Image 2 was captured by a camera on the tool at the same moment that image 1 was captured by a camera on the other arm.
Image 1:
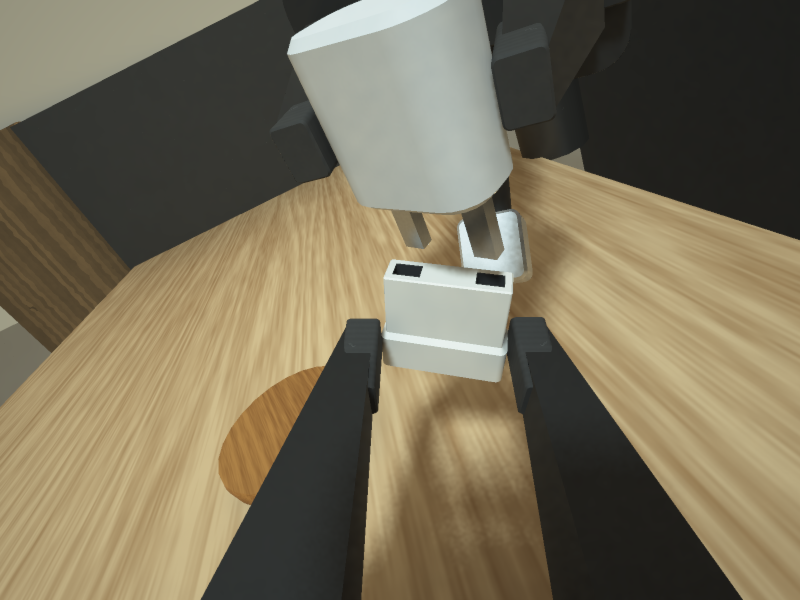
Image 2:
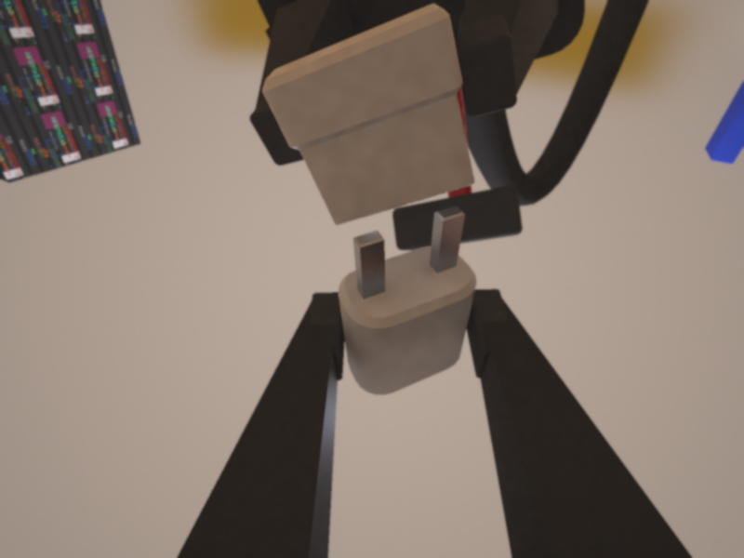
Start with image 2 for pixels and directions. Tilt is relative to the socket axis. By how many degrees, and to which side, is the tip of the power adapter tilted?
17° to the right

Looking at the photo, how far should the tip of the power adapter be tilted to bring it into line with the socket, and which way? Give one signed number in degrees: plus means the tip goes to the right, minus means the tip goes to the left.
-17°

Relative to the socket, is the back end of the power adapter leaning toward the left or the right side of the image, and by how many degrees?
Toward the left side, 17 degrees

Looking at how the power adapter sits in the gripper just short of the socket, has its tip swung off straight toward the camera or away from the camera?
Its tip has swung 8° toward the camera.

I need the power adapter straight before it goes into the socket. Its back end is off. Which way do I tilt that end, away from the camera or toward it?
Toward the camera.

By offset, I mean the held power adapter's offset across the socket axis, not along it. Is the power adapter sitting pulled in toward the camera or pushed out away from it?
Pulled in toward the camera, 3.5 mm.

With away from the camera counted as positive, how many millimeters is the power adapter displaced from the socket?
-3.5 mm
